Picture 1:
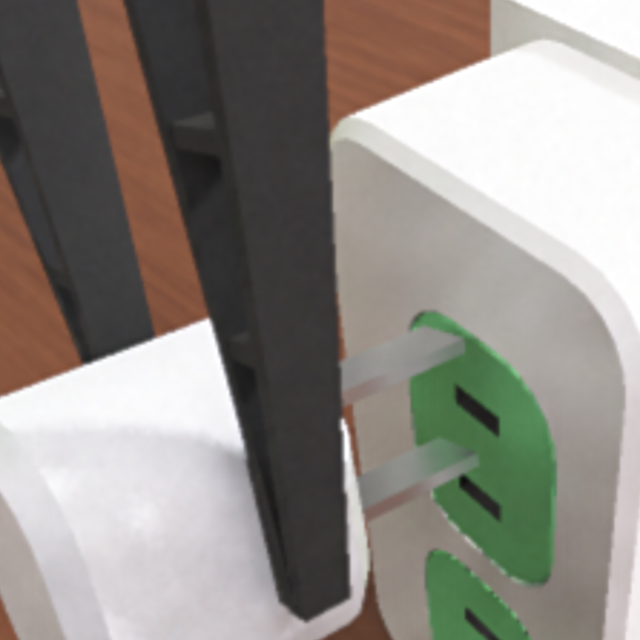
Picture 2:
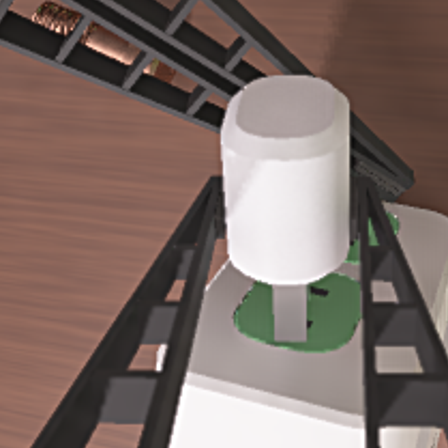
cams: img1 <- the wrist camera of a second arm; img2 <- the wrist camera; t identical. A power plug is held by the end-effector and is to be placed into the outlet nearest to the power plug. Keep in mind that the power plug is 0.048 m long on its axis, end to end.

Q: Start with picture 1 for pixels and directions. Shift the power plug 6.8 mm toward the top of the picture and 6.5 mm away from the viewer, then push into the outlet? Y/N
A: No. That move goes the wrong way. Swing the power plug's back end 2° toward the bottom of the picture and 7° away from the viewer, pivoting on its leading end. Roll it 15° clockwise, as seen from its back end. Move the power plug 6.8 mm toward the bottom of the picture and 6.5 mm away from the viewer. Then slide it straight in.
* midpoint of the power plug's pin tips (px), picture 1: (454, 395)
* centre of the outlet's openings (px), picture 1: (478, 454)
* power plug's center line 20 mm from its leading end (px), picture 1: (296, 468)
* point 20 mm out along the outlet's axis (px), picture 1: (327, 538)
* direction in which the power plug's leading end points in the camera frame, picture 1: [0.78, -0.42, 0.46]
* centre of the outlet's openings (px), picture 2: (302, 305)
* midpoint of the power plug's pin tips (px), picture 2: (292, 319)
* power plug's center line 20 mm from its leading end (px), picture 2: (290, 237)
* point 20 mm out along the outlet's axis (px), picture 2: (309, 222)
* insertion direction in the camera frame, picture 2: [-0.07, 0.93, 0.35]
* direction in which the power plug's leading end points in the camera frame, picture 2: [0.01, 0.90, 0.44]
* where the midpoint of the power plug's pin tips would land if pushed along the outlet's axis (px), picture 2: (292, 329)
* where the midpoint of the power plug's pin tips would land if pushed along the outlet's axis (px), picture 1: (473, 385)

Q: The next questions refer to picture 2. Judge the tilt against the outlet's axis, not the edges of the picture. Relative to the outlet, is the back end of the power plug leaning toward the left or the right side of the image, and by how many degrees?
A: Toward the left side, 5 degrees

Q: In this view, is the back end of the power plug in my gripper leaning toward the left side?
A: Yes

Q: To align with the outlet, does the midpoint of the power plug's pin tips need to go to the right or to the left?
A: right

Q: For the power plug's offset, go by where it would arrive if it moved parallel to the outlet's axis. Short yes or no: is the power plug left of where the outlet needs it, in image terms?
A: Yes
